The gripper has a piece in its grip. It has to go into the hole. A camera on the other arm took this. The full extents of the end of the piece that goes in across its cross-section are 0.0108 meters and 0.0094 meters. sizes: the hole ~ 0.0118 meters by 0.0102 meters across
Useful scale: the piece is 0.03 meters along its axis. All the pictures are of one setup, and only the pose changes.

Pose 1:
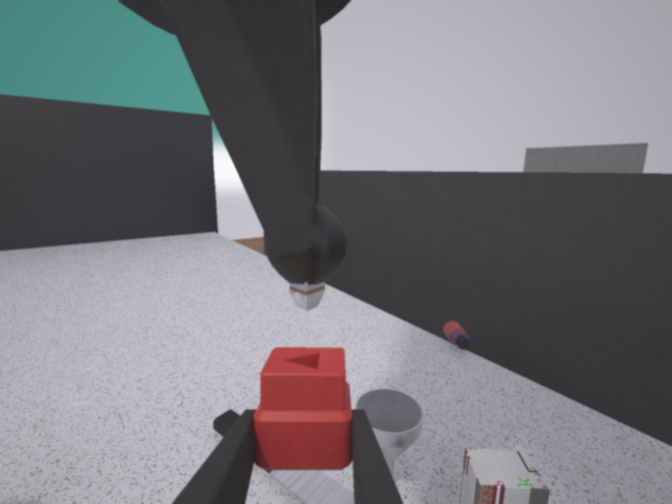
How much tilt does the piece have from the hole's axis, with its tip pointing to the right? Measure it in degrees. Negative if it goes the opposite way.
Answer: 0

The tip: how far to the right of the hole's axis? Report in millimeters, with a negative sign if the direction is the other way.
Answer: 0.4

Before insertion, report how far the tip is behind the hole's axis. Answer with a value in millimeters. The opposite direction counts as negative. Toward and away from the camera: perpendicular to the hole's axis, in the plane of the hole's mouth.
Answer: 12.1

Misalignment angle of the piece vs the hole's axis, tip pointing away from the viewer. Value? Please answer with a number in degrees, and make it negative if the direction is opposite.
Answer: 0

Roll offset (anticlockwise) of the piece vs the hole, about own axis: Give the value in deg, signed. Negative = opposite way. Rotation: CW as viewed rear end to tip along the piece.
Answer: -26

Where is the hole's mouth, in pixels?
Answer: x=305, y=358

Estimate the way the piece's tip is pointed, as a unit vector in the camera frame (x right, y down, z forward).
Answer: [0.00, 1.00, 0.06]

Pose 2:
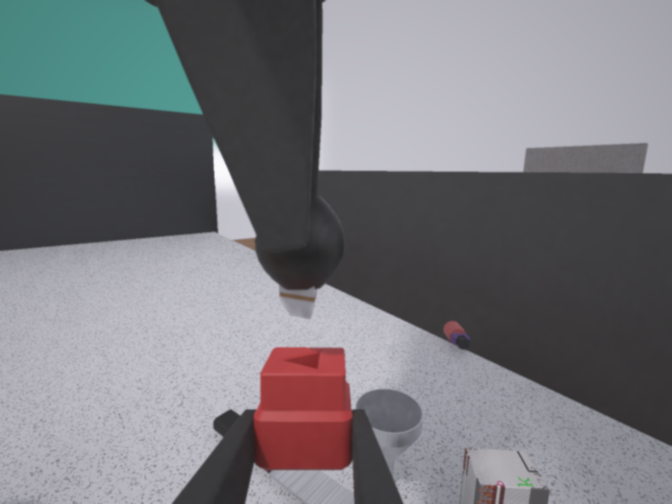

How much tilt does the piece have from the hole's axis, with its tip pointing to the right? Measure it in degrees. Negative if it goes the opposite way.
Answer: 2

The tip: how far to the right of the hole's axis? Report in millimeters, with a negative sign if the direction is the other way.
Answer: -0.3

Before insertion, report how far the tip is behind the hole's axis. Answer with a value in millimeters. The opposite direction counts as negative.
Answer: -1.7

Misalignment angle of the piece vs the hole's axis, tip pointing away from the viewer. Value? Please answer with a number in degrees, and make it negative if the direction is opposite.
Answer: 5

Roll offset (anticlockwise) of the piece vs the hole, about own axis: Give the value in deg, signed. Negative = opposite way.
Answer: 0

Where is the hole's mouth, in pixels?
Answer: x=305, y=358

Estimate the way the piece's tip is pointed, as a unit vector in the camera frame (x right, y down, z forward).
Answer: [0.02, 0.99, 0.15]

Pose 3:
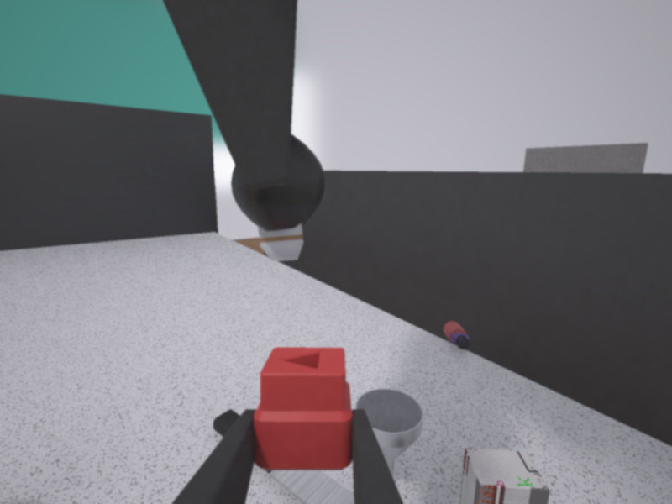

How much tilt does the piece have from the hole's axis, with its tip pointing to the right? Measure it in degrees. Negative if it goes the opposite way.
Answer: 6

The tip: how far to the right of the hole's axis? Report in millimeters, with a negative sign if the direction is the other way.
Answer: -4.9

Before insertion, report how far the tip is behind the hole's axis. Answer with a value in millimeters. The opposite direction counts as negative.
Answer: -0.7

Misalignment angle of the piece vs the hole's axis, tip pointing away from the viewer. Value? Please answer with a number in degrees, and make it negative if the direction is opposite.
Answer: 4

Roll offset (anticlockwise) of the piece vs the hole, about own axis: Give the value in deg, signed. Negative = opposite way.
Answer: 25

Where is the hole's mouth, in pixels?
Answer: x=305, y=358

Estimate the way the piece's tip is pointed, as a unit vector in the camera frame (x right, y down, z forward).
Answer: [0.10, 0.98, 0.15]

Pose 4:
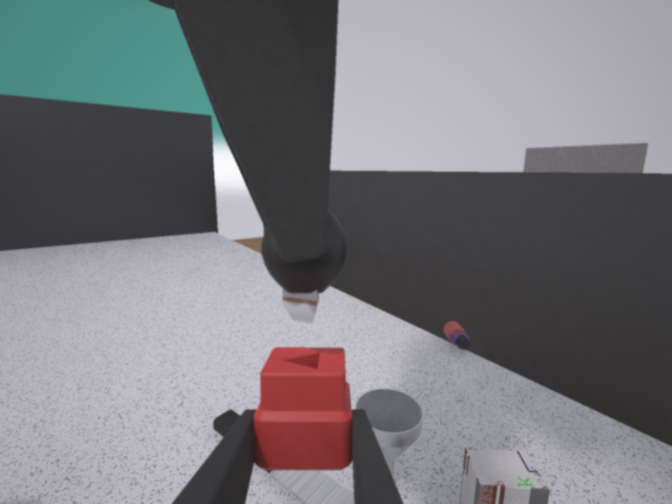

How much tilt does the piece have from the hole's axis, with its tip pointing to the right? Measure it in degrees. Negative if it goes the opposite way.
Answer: 0

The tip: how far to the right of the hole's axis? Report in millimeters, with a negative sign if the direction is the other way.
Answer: 0.2

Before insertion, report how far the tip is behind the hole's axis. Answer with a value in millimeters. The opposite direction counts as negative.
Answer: 0.2

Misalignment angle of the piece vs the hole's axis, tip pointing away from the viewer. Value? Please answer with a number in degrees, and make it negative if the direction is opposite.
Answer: 0

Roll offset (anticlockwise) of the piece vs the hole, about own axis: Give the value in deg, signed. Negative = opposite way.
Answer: 0

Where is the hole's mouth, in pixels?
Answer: x=305, y=358

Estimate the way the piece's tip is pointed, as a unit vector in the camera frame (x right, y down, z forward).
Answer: [0.00, 1.00, 0.06]

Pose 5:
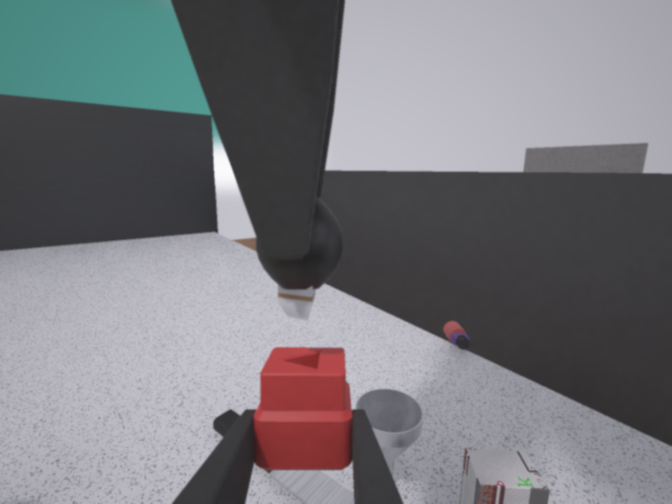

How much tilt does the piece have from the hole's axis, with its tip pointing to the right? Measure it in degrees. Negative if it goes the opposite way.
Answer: 0

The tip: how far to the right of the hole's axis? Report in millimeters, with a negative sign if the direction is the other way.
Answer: -1.0

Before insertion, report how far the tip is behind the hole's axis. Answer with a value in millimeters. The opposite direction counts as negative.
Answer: -1.3

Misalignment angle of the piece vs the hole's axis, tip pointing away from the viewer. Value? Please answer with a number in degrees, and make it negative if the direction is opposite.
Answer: 0

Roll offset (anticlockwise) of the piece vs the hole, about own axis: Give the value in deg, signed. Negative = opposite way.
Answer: 0

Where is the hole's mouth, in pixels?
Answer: x=305, y=358

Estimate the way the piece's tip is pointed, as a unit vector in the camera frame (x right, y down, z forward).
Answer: [0.00, 1.00, 0.06]

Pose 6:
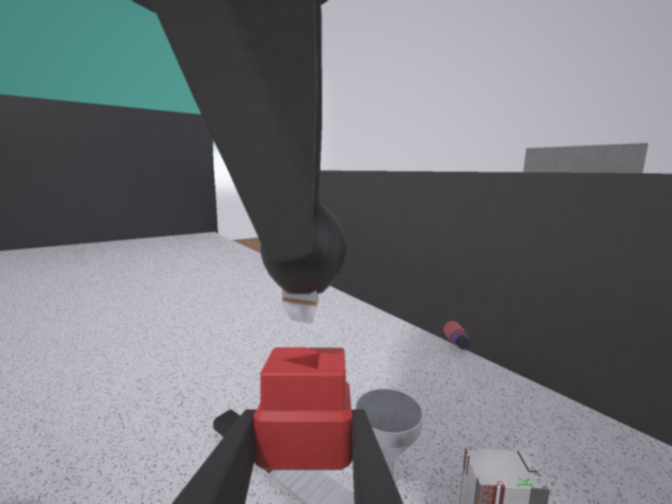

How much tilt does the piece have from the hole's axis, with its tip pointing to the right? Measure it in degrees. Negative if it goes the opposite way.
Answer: 0

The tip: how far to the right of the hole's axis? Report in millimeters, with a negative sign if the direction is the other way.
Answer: 0.0

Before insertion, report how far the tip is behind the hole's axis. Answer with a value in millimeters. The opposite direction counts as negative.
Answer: 0.0

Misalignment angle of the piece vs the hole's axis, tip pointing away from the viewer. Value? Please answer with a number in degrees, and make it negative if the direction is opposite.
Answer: 0

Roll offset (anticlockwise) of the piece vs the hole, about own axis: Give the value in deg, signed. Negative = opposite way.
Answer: 0

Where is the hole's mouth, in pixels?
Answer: x=305, y=358

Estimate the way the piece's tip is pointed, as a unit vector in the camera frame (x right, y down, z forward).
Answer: [0.00, 1.00, 0.06]

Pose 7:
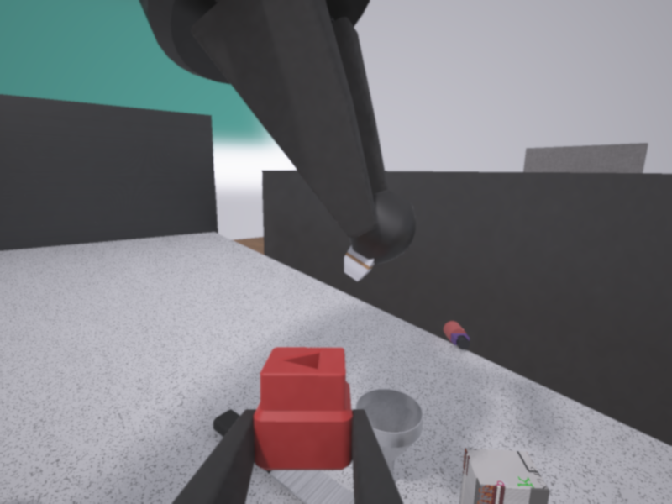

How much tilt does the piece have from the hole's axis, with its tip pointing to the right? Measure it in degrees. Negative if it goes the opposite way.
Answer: -29

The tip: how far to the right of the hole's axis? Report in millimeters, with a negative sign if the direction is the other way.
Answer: 14.2

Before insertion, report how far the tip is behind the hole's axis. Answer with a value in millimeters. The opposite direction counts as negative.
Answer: 25.9

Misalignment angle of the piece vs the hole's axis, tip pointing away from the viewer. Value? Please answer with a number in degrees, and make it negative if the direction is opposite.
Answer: 2

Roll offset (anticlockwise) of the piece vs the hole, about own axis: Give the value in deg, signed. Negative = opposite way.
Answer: -13

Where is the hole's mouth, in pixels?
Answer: x=305, y=358

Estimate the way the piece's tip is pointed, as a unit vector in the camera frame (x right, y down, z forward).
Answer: [-0.49, 0.87, 0.07]

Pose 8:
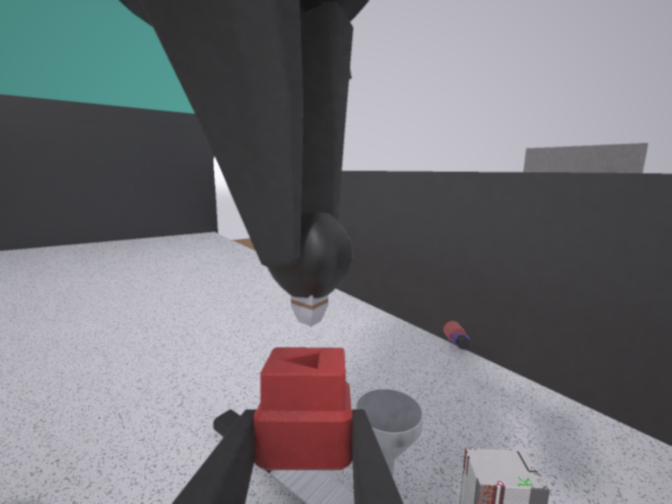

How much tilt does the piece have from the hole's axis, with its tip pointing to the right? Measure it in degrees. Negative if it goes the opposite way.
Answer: 0

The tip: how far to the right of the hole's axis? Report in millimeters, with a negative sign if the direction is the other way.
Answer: 1.3

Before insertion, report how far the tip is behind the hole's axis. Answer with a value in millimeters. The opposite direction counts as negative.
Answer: 5.0

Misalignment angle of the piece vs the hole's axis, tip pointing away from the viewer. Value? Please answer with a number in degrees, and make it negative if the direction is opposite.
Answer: -1

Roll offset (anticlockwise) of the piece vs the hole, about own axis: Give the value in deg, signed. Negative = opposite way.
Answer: -22

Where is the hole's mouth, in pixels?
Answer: x=305, y=358

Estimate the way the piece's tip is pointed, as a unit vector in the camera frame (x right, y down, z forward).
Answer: [0.00, 1.00, 0.04]
